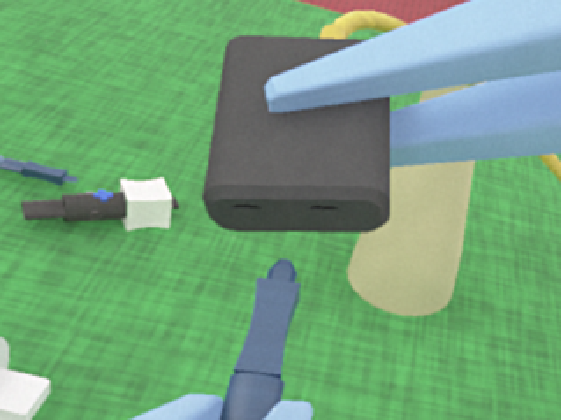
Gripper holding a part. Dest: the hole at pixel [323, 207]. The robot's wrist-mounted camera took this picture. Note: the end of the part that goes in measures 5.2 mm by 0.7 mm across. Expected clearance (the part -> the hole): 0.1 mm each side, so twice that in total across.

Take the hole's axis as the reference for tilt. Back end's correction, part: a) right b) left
a
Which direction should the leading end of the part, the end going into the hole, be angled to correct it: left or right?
left
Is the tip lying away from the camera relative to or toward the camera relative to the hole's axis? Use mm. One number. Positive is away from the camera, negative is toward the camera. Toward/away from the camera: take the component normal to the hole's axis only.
5.8
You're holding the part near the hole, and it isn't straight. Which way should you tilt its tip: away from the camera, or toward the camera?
toward
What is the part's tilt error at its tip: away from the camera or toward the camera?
The tip is off by 6.2° away from the camera.
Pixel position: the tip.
[285, 259]
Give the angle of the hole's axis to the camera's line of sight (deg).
56.0
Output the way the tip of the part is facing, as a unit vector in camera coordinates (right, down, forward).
[0.02, -0.78, 0.63]
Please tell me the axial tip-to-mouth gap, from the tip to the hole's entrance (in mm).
8.3
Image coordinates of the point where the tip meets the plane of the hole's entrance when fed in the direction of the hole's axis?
[288, 222]
